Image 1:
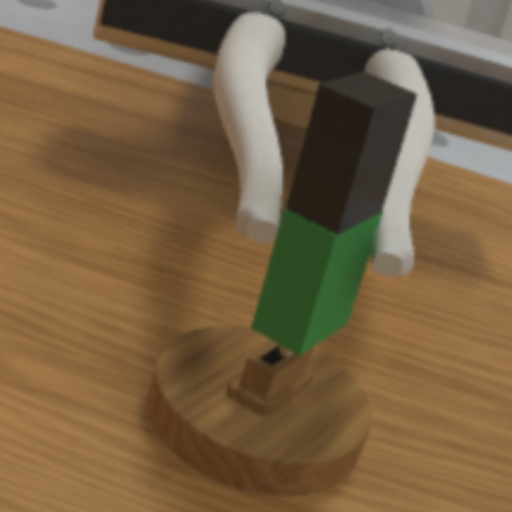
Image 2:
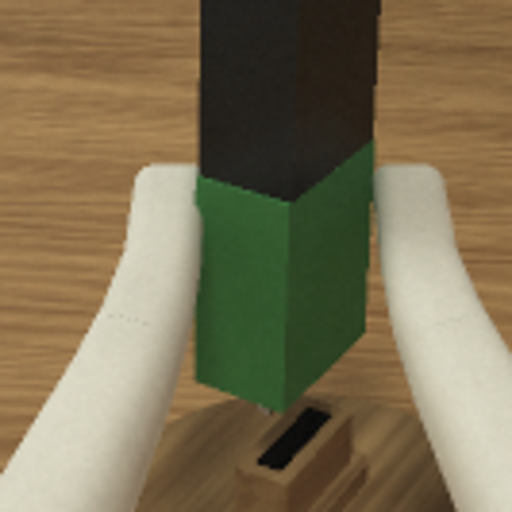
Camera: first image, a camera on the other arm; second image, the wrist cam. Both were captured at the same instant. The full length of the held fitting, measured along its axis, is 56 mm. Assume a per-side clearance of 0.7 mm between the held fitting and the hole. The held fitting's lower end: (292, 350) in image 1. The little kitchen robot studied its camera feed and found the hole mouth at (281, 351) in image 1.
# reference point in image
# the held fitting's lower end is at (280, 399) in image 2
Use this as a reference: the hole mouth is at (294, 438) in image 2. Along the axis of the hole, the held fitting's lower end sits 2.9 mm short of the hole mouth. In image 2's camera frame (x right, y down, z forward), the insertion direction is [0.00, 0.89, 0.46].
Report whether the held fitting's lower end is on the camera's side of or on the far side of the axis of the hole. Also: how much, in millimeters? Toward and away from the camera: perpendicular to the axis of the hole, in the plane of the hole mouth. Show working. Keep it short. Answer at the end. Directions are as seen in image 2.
Image 2: tip at (280, 399), hole at (294, 438)
Image 1: tip at (292, 350), hole at (281, 351)
Let g be the gap along the axis, d the offset away from image 2's camera, and s the offset to the right in image 2
s ≈ -1.7 mm
In image 2 it looks 4.4 mm out along the axis: 0.82 g + 0.58 d = 4.4
In image 1 it looks 0.8 mm out along the axis: 0.86 g - 0.51 d - 0.06 s = 0.8
Solving: g = 2.9 mm, d = 3.5 mm
Answer: 3.5 mm to the far side
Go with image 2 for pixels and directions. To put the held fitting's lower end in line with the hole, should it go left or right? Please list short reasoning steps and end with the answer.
Tip at (280, 399), hole at (294, 438)
Gap along the axis ≈ 2.9 mm
Pushed straight in, it lands at (280, 420)
Its miss has a component of 14.6 px left
Scale that way ≈ 8.6 px/mm
Offset = 14.6 / 8.6 = 1.7 mm
Answer: right
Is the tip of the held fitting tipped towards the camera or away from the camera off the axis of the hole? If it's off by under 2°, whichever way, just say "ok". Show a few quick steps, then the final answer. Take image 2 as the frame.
Tip at (280, 399)
30 mm back along its center line: (287, 168)
If it were straight, that would be at (281, 167)
The difference has a component of 1.6 px towards the camera
At about 4.13 px/mm, that's 1.6 / 4.13 = 0.4 mm
Its tail end leans asin(0.4 / 30) = 1° that way, so its tip points away from the camera
Answer: ok
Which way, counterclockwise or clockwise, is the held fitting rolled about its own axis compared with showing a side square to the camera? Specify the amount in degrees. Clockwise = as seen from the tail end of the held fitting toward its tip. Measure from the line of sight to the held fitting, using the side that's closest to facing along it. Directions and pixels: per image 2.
29° clockwise
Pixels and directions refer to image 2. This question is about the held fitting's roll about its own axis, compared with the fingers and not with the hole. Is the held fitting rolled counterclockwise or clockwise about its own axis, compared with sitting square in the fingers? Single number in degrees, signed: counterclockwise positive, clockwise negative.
-31
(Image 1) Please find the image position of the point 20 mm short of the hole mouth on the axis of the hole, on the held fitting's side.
(309, 267)
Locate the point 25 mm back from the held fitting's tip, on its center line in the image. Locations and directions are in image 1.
(326, 241)
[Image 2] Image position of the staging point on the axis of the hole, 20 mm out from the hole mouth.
(296, 287)
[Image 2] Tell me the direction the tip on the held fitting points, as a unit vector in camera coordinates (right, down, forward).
[-0.02, 0.88, 0.47]
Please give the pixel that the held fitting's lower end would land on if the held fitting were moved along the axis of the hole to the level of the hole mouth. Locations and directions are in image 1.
(288, 362)
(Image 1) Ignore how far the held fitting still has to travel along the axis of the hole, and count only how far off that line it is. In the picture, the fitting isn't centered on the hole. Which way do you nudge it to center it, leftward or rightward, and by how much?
Leftward, 2.1 mm
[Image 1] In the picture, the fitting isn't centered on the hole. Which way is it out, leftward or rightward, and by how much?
Rightward, 2.1 mm
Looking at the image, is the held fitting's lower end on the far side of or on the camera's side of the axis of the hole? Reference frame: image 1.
camera's side
